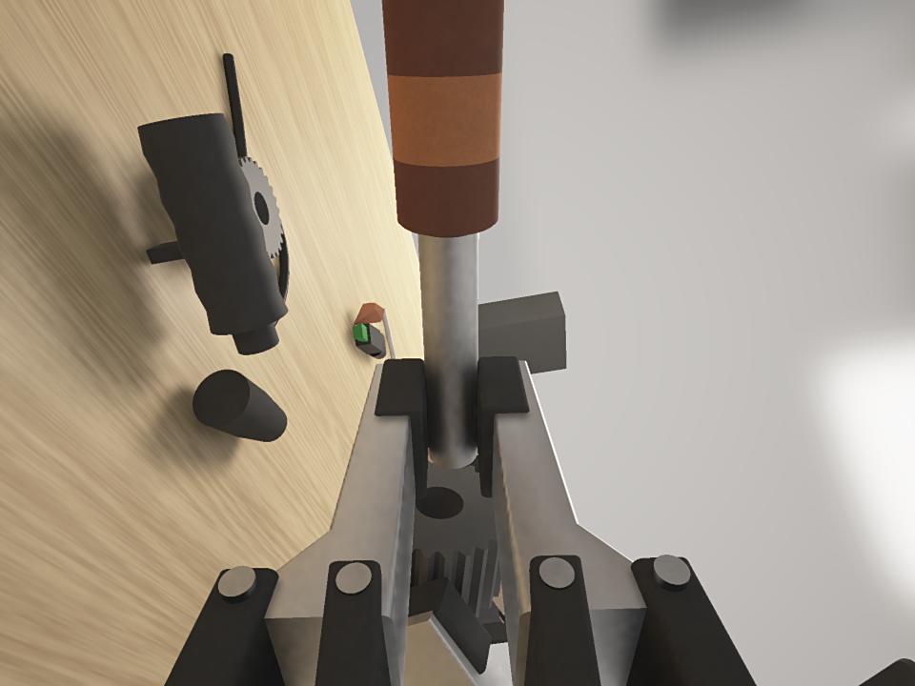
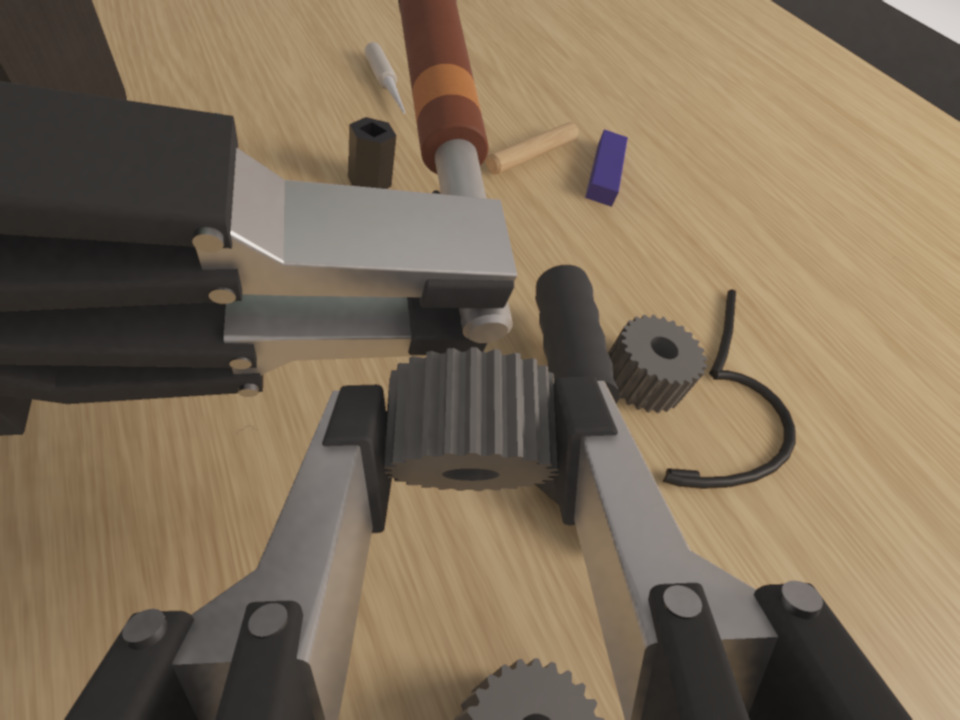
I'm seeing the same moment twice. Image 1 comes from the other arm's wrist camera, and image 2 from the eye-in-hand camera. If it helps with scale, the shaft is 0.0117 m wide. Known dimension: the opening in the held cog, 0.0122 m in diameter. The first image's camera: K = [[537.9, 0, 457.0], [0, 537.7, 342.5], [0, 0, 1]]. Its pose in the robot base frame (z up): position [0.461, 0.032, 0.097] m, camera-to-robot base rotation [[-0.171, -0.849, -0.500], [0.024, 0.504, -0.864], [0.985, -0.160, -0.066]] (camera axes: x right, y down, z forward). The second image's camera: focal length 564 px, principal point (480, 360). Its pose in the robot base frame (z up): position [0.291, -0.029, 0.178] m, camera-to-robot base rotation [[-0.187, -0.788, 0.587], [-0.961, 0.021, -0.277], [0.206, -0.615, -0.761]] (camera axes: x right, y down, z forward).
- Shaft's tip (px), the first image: (453, 455)
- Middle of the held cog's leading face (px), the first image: (439, 502)
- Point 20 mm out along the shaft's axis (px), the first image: (454, 513)
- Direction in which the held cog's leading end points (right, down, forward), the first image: [0.09, -0.92, -0.38]
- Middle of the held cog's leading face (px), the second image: (471, 382)
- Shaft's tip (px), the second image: (488, 333)
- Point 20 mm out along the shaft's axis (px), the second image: (503, 412)
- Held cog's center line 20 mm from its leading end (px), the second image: (470, 470)
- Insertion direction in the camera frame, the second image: [-0.15, -0.88, 0.46]
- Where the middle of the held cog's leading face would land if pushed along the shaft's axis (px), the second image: (465, 341)
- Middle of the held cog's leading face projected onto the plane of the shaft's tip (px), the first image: (437, 470)
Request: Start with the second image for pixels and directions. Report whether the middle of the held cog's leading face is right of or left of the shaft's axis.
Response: Left
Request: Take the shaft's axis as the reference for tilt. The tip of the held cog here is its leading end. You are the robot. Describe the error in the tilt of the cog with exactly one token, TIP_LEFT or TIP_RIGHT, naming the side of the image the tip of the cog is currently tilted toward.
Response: TIP_RIGHT
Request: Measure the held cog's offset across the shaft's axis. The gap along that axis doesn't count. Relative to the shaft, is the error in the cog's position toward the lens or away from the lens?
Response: Away from the lens
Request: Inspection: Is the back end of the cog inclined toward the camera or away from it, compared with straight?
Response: The back end is inclined 3° away from the camera.
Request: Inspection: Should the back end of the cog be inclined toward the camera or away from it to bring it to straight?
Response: The back end should be inclined 3° toward the camera.
